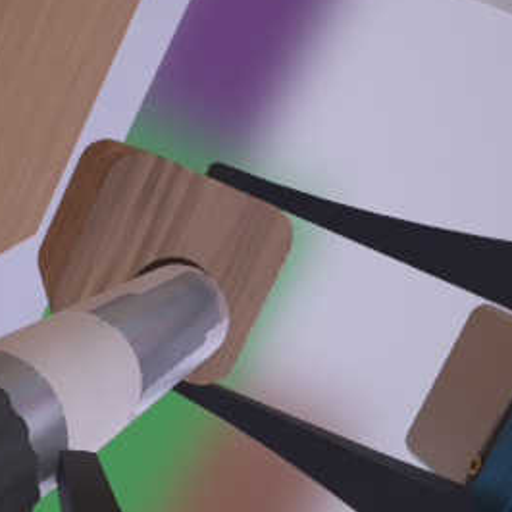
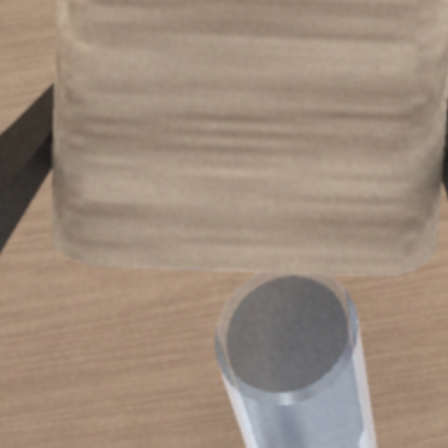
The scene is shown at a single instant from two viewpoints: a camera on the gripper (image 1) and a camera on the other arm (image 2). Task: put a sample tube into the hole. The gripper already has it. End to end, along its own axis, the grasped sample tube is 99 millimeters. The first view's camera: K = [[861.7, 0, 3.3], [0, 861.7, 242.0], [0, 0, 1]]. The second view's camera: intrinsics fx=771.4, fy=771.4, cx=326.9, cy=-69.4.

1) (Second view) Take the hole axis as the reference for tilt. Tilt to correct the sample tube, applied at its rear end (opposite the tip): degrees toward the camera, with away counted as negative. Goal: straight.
28.3°

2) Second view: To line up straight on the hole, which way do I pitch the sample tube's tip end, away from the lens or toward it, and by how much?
Away from the lens, 28.3°

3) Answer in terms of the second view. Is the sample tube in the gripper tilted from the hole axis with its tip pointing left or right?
Left

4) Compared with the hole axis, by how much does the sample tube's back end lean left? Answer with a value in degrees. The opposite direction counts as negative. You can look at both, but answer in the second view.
-9.2

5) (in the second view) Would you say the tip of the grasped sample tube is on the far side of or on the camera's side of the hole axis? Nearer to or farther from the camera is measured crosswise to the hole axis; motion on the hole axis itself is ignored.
Far side

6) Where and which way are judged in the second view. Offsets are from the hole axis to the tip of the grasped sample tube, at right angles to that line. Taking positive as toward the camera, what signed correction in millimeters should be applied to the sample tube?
+2.9 mm
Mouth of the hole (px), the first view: (171, 302)
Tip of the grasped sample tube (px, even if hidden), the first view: (180, 312)
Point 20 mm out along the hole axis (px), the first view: (193, 326)
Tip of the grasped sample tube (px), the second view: (285, 324)
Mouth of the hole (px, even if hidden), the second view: (302, 198)
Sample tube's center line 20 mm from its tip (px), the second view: (303, 400)
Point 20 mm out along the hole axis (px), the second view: (294, 348)
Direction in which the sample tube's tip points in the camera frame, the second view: [-0.10, -0.83, -0.54]
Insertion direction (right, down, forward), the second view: [0.05, -1.00, -0.08]
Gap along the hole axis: 18.7 mm
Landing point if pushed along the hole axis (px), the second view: (292, 188)
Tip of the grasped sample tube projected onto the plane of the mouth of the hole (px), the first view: (161, 291)

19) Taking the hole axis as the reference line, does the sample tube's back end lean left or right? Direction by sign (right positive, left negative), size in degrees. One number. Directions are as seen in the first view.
-29.6
